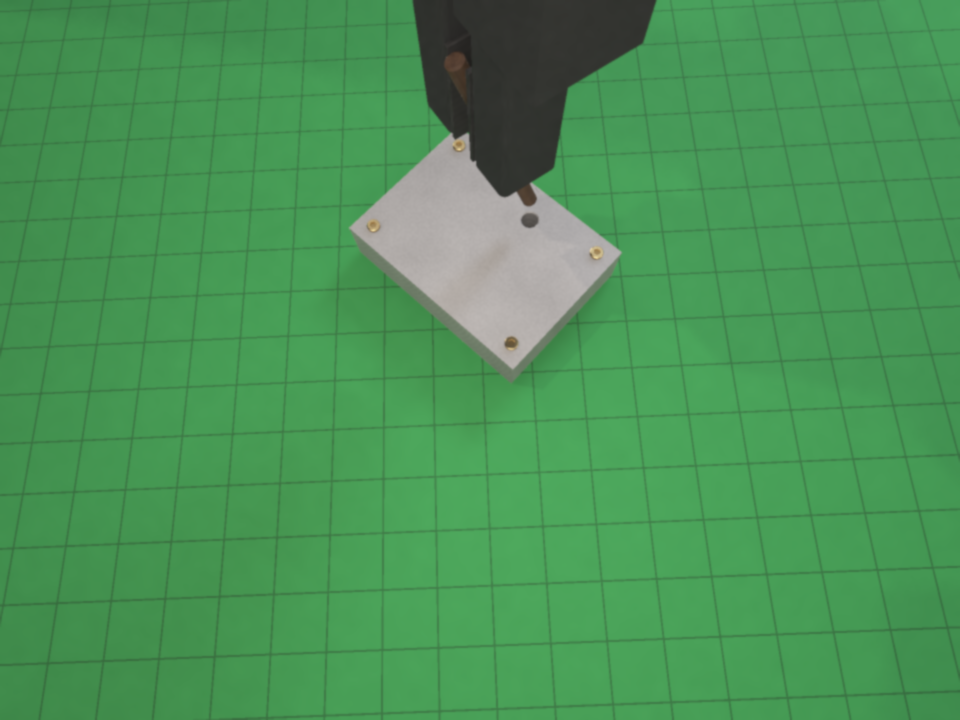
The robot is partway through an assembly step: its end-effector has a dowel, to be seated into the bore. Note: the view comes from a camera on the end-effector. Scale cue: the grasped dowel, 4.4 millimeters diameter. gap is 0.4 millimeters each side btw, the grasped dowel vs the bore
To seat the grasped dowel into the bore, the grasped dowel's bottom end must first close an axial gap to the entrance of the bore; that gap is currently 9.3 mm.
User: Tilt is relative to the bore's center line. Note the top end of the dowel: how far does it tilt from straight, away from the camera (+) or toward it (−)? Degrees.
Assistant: -7°
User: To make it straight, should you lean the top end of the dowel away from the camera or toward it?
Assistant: away
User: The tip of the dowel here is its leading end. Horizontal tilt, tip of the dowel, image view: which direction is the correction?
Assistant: Left
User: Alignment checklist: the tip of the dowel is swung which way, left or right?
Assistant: right
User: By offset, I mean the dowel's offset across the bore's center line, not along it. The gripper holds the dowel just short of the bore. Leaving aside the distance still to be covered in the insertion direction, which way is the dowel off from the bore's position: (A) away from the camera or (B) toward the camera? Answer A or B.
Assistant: A
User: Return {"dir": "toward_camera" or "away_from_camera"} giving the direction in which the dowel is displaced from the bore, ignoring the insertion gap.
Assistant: {"dir": "away_from_camera"}
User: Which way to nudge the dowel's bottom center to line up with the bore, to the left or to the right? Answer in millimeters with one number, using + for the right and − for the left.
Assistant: 1
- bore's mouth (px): (529, 219)
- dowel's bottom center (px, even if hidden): (530, 200)
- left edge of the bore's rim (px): (521, 218)
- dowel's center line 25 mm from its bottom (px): (506, 157)
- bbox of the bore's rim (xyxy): [521, 212, 538, 227]
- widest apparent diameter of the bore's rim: 17 px
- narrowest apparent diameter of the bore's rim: 15 px
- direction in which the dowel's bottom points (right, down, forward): [0.32, 0.19, 0.93]
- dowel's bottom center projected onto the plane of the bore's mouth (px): (528, 216)
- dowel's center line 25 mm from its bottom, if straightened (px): (535, 147)
